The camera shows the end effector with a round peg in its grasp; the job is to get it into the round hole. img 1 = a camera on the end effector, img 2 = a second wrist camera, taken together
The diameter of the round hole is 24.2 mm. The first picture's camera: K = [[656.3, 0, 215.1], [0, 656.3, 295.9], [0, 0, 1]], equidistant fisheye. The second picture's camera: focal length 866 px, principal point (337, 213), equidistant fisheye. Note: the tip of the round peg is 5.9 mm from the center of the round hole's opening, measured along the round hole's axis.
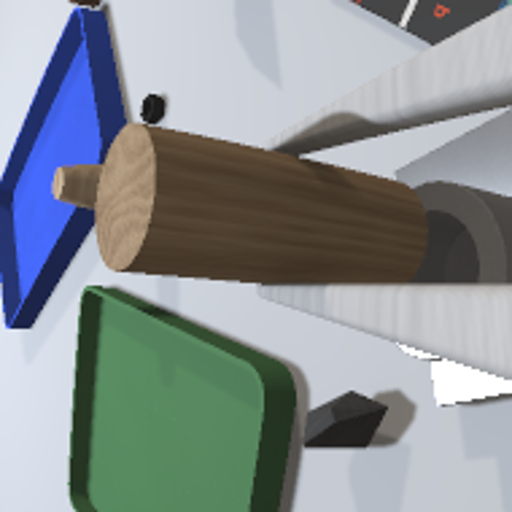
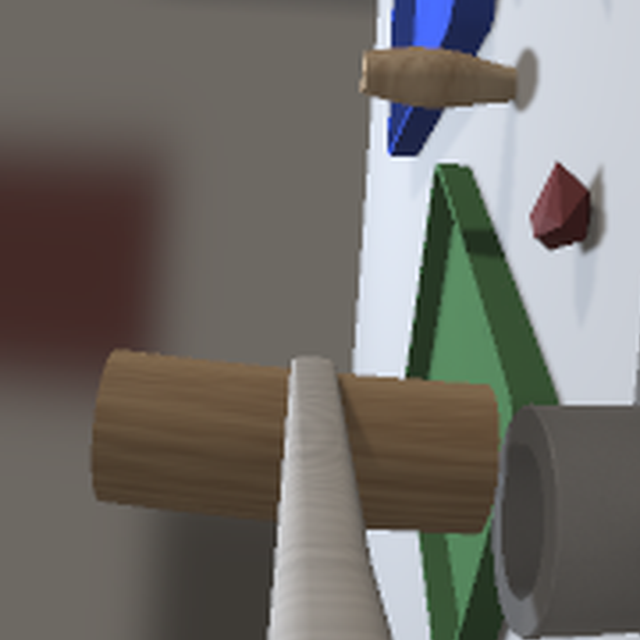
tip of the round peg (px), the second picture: (480, 459)
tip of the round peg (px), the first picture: (384, 237)
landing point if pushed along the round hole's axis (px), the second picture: (517, 459)
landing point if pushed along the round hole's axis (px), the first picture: (403, 239)
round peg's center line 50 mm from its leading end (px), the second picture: (153, 431)
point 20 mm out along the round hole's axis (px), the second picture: (389, 521)
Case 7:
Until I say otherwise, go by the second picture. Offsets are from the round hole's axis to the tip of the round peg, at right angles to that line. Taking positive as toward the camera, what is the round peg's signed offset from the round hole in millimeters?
-2.5 mm
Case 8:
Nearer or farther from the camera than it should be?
farther
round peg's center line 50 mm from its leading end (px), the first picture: (161, 202)
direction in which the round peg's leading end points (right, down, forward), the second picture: [0.99, 0.10, 0.05]
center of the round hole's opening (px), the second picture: (520, 522)
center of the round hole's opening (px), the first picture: (430, 270)
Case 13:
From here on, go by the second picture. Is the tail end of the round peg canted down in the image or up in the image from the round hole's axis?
up
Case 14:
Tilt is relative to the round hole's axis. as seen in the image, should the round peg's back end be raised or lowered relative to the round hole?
it should be lowered.
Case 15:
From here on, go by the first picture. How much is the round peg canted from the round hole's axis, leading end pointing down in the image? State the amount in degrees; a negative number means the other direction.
2.0
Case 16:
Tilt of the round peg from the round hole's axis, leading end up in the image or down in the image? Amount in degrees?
down, 2.0 deg
